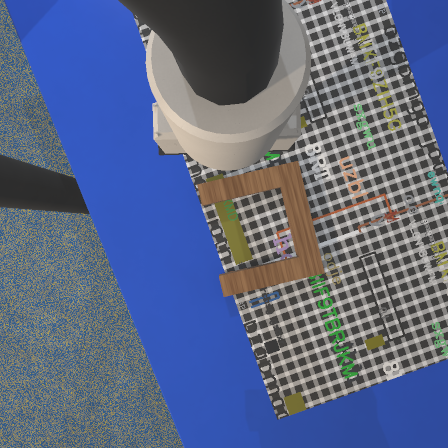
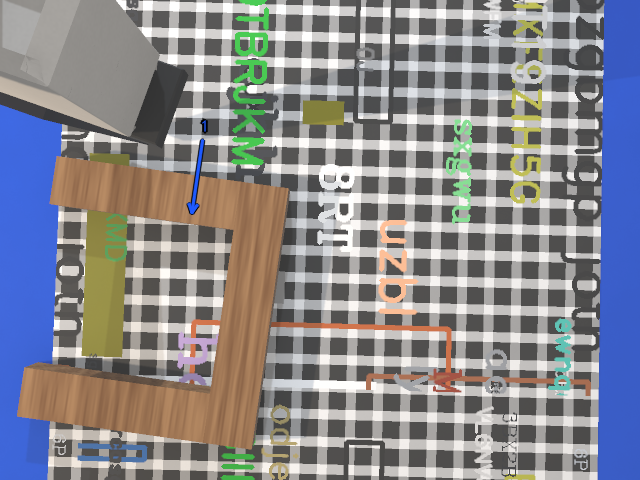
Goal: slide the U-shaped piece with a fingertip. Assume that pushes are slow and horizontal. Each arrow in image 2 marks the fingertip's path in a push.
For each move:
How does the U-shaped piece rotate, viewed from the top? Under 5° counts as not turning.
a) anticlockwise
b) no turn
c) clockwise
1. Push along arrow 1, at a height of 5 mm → b
